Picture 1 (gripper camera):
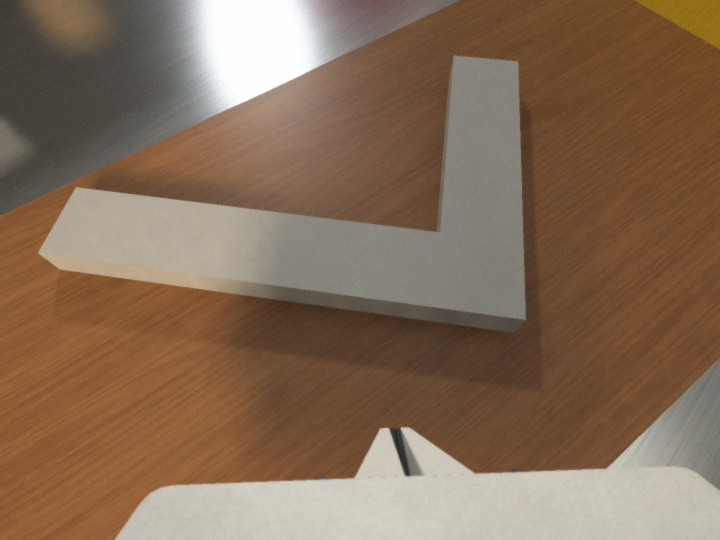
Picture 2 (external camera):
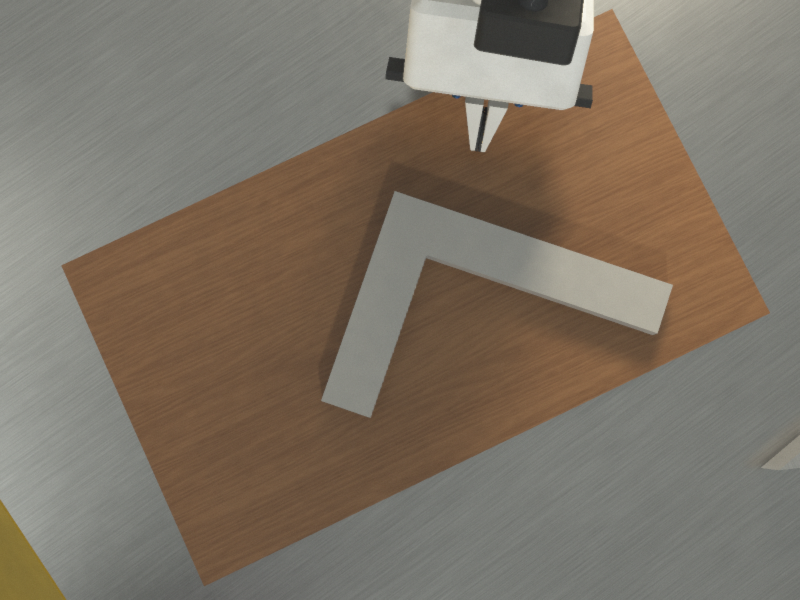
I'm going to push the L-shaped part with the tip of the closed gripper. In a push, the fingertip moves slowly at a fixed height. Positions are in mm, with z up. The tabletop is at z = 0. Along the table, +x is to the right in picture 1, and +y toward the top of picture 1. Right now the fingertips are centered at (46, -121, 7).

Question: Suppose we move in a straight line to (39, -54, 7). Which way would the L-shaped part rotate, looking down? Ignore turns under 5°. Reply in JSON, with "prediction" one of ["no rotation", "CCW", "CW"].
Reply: {"prediction": "no rotation"}
